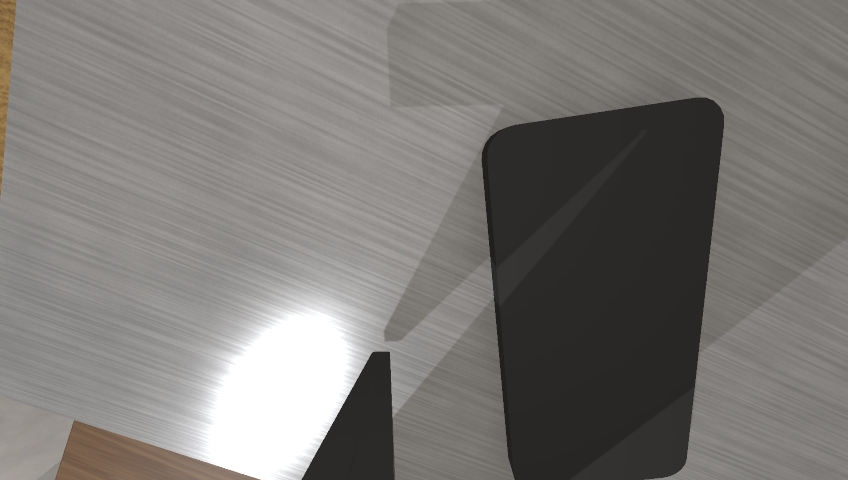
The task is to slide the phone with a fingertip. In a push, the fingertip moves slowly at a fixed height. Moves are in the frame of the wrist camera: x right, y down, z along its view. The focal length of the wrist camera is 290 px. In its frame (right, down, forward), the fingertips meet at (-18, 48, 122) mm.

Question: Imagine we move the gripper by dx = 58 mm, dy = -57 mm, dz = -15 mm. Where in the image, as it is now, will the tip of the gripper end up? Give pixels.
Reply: (532, 214)

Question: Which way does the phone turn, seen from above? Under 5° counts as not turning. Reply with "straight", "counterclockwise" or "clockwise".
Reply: clockwise

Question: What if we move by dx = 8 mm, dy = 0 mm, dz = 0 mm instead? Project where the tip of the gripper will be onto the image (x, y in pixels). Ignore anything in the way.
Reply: (401, 355)

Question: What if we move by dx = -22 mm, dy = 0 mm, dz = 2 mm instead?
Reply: (331, 353)

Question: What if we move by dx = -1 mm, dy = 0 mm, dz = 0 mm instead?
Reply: (378, 355)
